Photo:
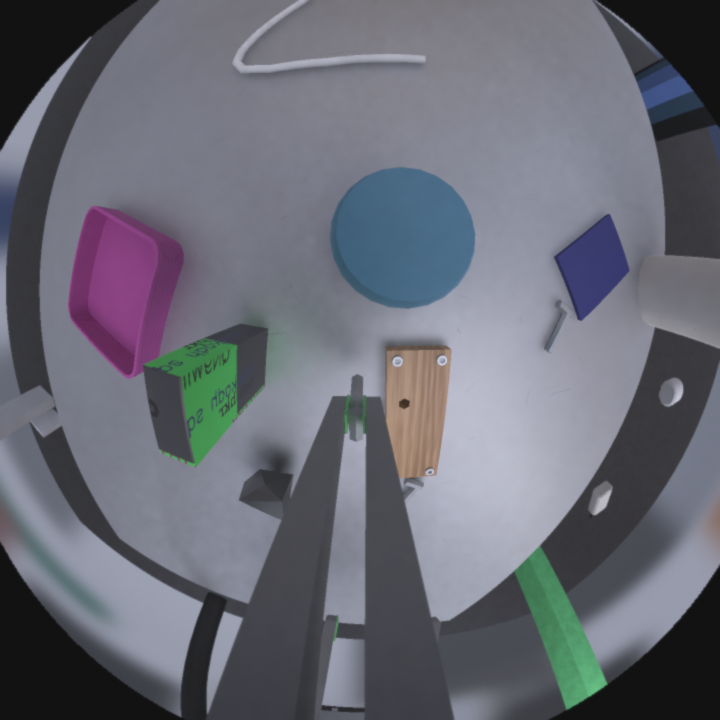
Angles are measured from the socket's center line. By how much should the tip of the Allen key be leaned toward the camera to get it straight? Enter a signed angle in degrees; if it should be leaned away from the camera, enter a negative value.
-9°
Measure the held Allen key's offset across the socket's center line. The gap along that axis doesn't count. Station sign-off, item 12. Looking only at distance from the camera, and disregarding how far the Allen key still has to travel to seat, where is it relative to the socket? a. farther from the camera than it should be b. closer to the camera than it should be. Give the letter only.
b
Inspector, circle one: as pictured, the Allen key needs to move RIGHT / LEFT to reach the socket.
Right
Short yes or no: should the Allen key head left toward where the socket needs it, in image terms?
No
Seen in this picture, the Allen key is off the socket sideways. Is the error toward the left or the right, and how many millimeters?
Toward the left, 22.9 mm
